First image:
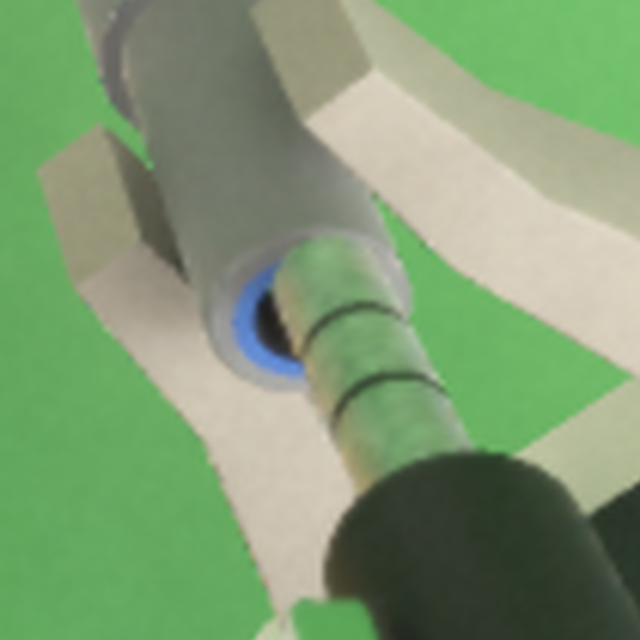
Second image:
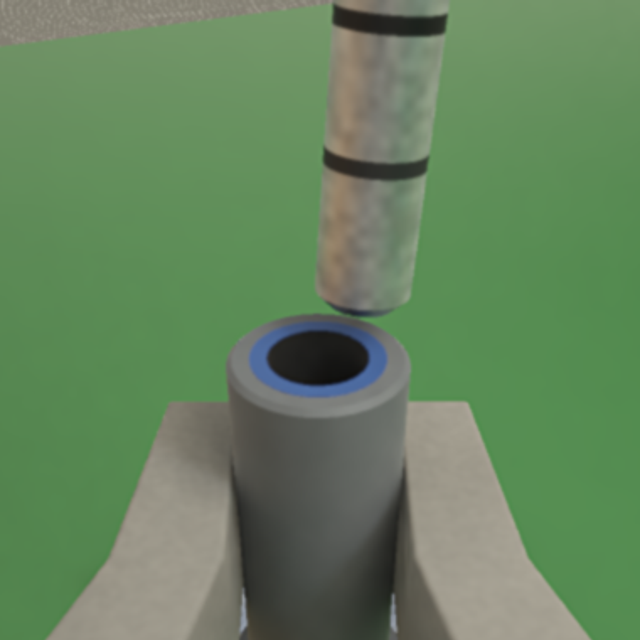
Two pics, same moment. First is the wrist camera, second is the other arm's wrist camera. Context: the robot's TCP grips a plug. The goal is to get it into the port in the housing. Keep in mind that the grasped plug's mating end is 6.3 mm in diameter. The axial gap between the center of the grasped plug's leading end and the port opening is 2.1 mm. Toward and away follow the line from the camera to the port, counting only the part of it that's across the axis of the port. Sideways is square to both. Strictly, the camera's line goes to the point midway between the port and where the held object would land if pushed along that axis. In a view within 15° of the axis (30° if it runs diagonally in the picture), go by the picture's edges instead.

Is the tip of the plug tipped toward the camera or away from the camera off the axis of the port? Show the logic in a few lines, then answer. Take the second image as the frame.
If it were straight, the plug would be seen about 61° from end-on
It's seen about 67° from end-on
Its rear end leans 67 - 61 = 6° away from the camera, so its tip points toward the camera
Answer: Toward
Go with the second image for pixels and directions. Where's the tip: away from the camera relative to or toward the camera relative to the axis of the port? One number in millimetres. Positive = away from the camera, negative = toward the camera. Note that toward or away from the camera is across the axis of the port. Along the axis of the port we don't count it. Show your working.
The second image: tip at (361,303), port at (318,357)
The first image: tip at (324,276), port at (309,315)
Let g be the gap along the axis, d the offset away from the second image's camera, and s the offset to the right in the second image
s ≈ 2.8 mm
In the second image it looks 3.5 mm out along the axis: 0.84 g + 0.54 d - 0.01 s = 3.5
In the first image it looks -1.9 mm out along the axis: 0.61 g - 0.75 d - 0.26 s = -1.9
Solving: g = 2.1 mm, d = 3.3 mm
Answer: 3.3
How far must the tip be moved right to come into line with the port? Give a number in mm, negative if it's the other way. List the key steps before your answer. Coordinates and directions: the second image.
Tip at (361,303), port at (318,357)
Gap along the axis ≈ 2.1 mm
Pushed straight in, it lands at (360,331)
Its miss has a component of 41.7 px right
Scale that way ≈ 14.95 px/mm
Offset = 41.7 / 14.95 = 2.8 mm
Answer: -2.8
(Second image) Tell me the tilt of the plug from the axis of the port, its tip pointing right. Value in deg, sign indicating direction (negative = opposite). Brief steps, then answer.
Tip at (361,303)
10 mm back along its center line: (376,147)
If it were straight, that would be at (366,152)
The difference has a component of 10.6 px right
At about 16.77 px/mm, that's 10.6 / 16.77 = 0.6 mm
Its rear end leans asin(0.6 / 10) = 3° that way, so its tip points left
Answer: -3
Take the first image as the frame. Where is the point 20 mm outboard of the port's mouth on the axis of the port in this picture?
(391,530)
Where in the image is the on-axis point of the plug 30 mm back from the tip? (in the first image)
(456,563)
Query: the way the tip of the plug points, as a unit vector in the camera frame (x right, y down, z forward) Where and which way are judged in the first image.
[0.02, -0.41, 0.91]
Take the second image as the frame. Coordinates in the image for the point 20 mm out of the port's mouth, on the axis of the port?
(317,20)
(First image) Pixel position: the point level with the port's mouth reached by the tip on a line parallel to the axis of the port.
(316,255)
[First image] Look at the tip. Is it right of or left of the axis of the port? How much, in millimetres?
Right, 1.6 mm
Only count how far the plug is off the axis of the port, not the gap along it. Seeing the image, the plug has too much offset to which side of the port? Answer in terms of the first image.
The right
